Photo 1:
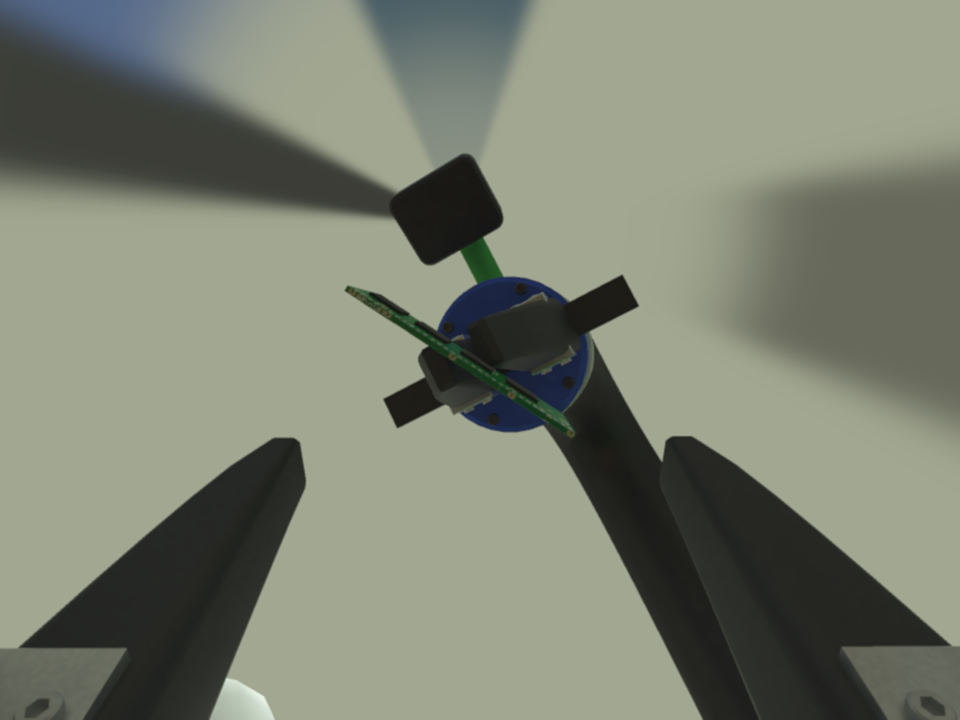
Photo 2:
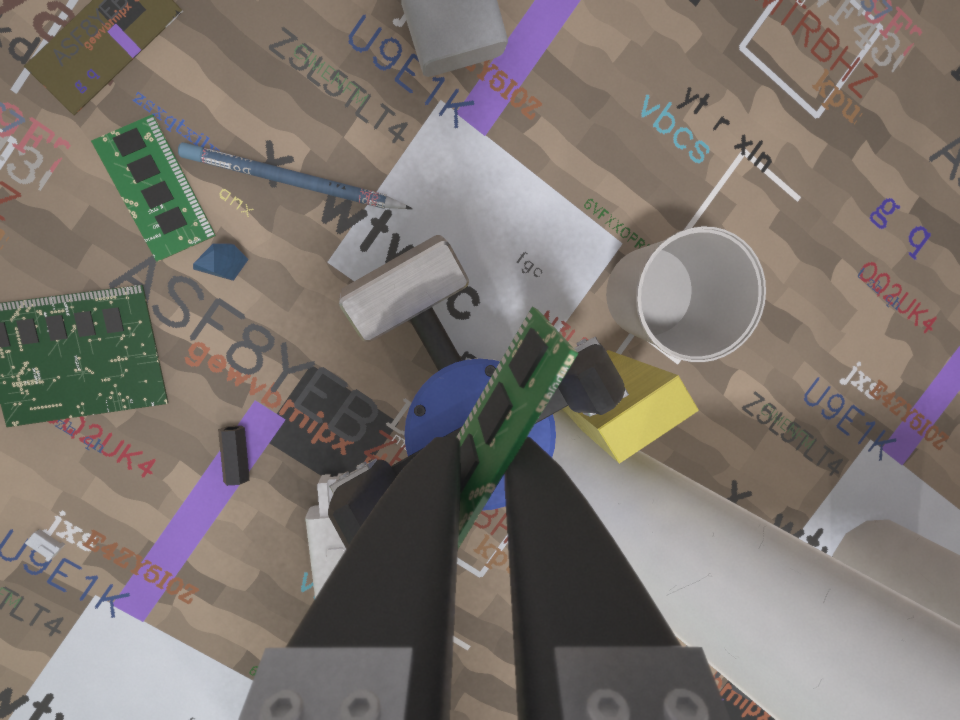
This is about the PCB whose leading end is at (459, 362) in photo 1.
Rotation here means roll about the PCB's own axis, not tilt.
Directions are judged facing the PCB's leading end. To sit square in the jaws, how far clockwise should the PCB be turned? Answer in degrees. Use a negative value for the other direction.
29
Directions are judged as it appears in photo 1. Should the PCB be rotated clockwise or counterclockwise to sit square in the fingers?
clockwise
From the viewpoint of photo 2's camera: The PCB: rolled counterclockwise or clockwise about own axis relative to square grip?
clockwise
